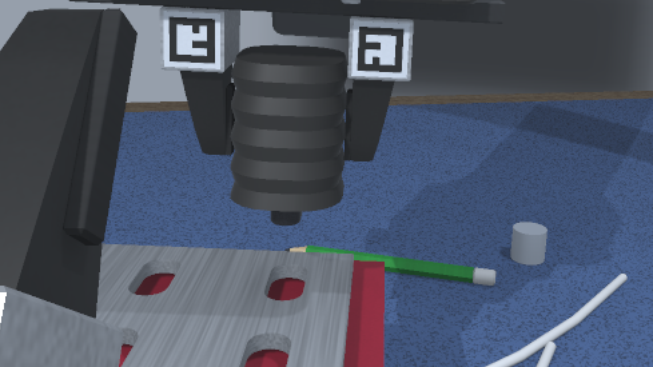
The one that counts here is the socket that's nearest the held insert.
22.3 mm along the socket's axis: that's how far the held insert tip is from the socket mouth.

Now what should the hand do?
It's lined up and straight, so push it straight in.
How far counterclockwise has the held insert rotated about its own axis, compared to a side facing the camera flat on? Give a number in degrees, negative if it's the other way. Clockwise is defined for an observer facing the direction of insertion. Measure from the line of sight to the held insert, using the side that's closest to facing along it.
-6
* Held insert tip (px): (288, 212)
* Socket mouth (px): (286, 281)
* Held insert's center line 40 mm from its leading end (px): (291, 81)
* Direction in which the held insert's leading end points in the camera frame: [-0.06, 0.98, 0.21]
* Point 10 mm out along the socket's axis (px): (287, 250)
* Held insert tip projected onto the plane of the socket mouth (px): (286, 281)
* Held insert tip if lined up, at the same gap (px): (288, 212)
